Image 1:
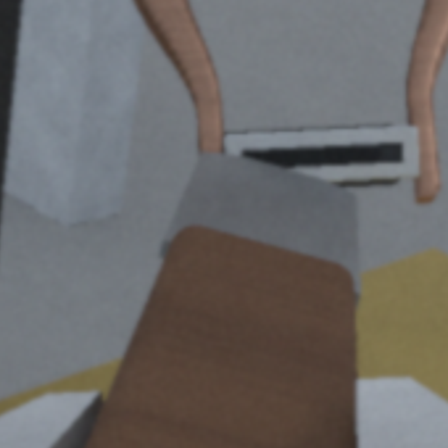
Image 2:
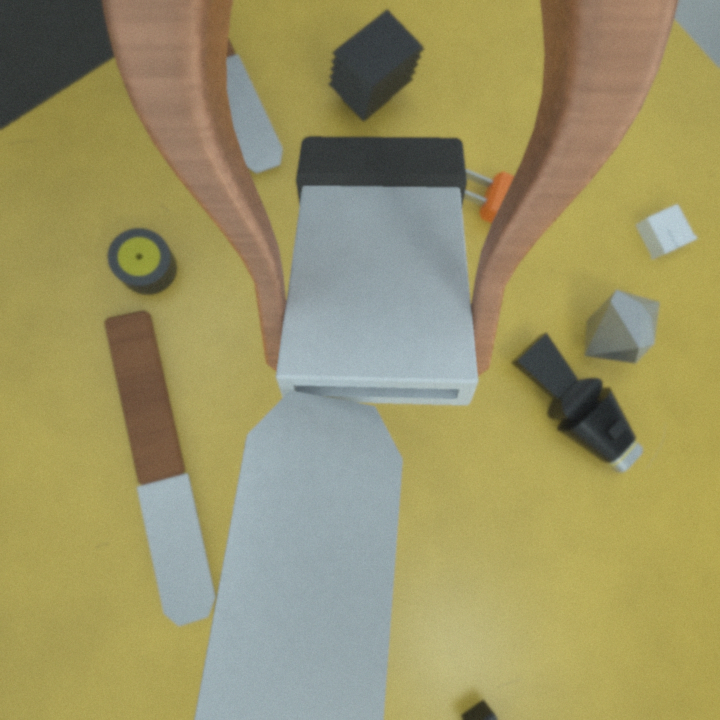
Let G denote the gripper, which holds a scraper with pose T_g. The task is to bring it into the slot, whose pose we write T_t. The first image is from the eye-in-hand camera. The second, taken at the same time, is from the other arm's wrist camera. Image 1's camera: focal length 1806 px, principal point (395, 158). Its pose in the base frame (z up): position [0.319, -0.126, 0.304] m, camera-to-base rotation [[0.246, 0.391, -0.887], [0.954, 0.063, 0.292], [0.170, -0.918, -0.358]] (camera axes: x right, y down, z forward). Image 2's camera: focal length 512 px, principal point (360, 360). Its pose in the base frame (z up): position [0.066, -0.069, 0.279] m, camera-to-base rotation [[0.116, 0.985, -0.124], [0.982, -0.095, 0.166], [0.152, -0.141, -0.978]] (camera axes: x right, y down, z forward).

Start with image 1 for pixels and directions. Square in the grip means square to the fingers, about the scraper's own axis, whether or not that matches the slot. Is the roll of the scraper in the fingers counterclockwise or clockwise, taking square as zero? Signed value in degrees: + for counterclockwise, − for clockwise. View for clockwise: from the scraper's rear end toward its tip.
-18.3
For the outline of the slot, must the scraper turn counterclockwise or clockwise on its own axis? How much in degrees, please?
counterclockwise, 18.3°
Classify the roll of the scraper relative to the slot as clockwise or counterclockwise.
clockwise
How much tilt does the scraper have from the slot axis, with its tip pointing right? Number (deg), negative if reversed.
3.5
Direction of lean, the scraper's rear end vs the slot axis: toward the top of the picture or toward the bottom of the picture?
down
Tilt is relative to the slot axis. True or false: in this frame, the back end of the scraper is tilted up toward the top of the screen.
False
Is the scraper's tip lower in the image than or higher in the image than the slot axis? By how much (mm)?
lower, 2.2 mm
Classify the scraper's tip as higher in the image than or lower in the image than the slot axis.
lower
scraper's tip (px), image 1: (279, 170)
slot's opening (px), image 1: (322, 156)
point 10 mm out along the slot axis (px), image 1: (326, 155)
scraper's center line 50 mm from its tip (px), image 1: (266, 239)
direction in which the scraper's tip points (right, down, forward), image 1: [-0.03, -0.17, 0.98]
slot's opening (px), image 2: (376, 392)
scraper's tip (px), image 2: (332, 399)
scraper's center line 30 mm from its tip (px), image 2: (306, 603)
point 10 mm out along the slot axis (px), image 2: (374, 452)
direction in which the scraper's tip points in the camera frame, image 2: [0.10, -0.93, 0.35]
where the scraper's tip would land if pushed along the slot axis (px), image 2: (332, 396)
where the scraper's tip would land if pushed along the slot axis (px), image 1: (279, 170)
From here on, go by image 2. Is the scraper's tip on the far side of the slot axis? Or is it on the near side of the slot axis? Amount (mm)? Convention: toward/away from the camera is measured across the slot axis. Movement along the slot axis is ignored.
far side, 2.2 mm
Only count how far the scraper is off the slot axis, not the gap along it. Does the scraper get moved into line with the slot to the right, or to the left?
right
